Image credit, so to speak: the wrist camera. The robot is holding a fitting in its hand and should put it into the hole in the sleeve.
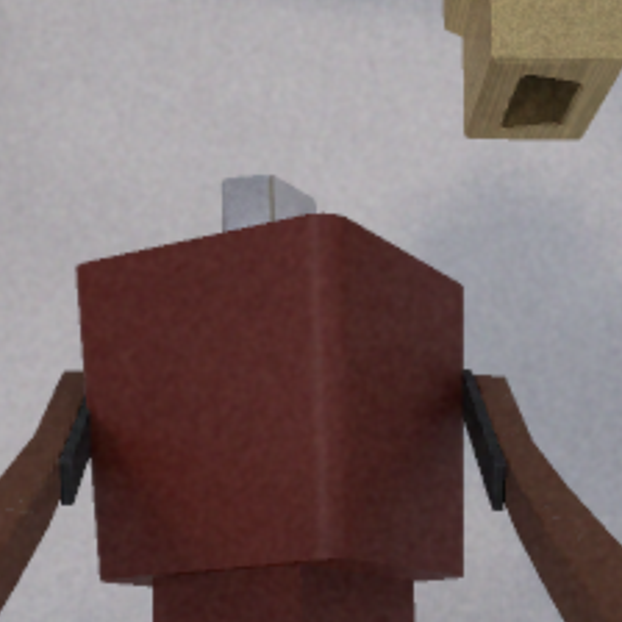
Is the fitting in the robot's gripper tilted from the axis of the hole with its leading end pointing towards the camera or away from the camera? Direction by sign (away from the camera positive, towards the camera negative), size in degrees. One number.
2

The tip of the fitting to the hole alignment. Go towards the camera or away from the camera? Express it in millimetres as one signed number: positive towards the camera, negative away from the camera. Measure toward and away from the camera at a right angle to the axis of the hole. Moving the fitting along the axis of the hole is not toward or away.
18.2

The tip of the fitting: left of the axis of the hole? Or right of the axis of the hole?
left

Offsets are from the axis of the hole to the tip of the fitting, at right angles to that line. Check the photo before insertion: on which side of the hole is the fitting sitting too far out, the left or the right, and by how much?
The left, 23.8 mm

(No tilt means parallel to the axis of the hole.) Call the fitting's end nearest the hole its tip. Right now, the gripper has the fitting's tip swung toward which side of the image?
Left

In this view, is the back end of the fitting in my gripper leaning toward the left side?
No

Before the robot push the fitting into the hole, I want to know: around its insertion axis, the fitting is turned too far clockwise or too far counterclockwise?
Too far counterclockwise

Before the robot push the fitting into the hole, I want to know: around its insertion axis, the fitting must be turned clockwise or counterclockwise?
Clockwise
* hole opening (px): (540, 104)
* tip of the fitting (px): (273, 191)
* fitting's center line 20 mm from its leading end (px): (281, 396)
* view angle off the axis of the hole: 69 degrees
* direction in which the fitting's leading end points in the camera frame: [-0.04, -0.96, 0.29]
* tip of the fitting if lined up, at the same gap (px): (541, 121)
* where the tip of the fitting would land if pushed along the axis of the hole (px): (273, 177)
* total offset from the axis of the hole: 30.0 mm
